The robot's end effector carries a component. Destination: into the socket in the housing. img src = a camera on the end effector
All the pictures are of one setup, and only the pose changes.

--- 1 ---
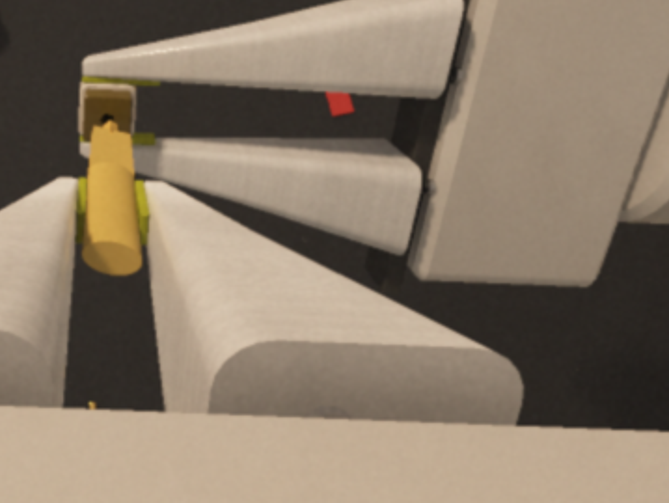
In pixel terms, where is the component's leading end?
(110, 127)
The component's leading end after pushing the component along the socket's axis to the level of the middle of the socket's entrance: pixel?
(110, 123)

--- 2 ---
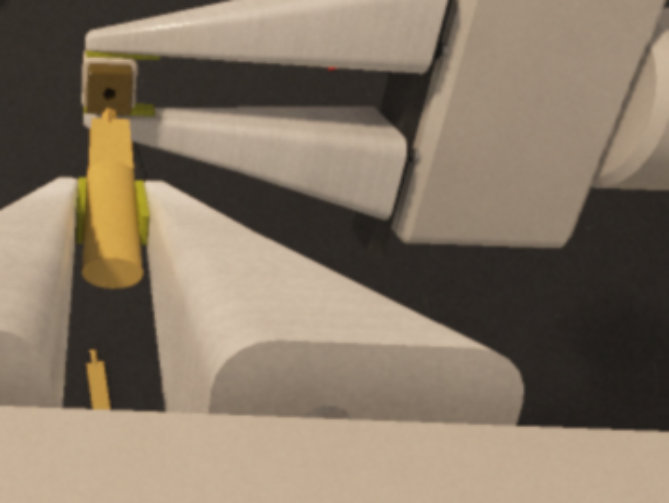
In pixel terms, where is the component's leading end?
(109, 114)
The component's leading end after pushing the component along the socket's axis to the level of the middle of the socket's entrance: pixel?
(109, 94)

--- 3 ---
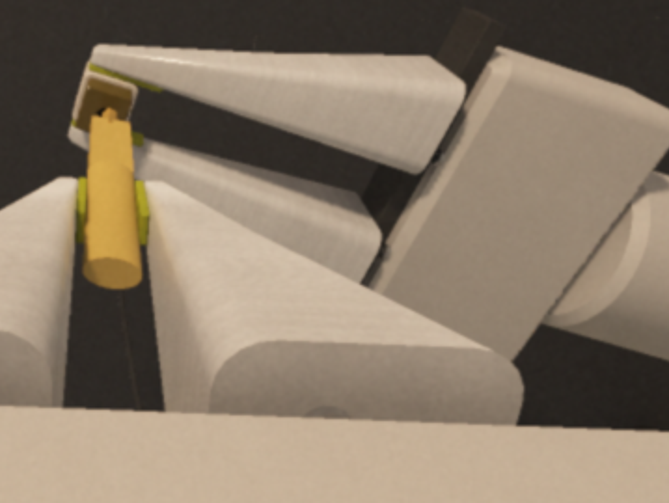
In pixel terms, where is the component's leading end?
(109, 114)
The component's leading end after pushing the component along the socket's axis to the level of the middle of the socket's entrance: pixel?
(110, 108)

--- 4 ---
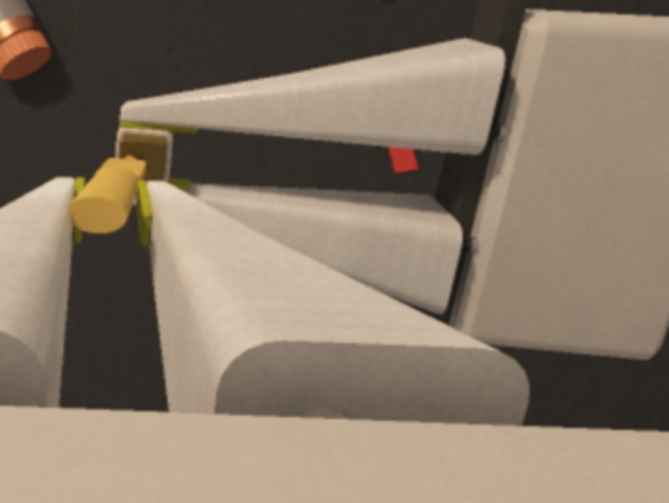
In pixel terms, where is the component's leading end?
(129, 162)
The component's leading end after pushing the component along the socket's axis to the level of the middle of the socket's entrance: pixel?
(130, 158)
